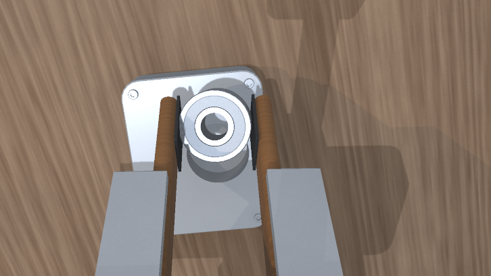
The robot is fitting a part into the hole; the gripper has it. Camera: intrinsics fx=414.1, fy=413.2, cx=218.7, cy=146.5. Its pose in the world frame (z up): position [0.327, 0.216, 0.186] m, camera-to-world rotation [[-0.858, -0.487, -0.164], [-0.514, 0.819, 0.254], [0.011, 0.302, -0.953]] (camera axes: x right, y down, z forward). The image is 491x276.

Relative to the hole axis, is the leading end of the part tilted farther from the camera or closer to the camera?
Farther
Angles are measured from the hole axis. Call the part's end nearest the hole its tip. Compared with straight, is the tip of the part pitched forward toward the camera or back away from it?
The tip is pitched back away from the camera.
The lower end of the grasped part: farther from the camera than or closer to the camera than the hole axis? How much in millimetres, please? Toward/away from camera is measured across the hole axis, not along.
17.3 mm closer
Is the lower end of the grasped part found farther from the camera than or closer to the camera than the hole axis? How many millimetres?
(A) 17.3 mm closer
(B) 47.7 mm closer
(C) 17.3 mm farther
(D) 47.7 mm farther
A
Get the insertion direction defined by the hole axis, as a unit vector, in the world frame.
[0.00, 0.00, -1.00]
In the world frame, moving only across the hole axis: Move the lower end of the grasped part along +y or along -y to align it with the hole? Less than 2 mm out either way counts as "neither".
+y
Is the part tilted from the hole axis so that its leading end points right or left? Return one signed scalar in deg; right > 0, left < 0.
6
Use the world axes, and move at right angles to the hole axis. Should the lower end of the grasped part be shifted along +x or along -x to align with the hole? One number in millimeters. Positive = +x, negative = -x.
-9.0
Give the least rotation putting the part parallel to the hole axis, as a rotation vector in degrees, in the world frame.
[-3, -9, 0]
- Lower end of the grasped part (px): [217, 122]
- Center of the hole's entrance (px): [217, 153]
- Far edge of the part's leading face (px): [218, 155]
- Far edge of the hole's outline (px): [218, 182]
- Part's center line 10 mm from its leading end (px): [215, 125]
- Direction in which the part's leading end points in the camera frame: [0.10, -0.19, 0.98]
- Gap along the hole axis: 12.5 mm
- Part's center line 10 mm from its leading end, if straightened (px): [218, 128]
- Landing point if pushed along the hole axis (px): [217, 114]
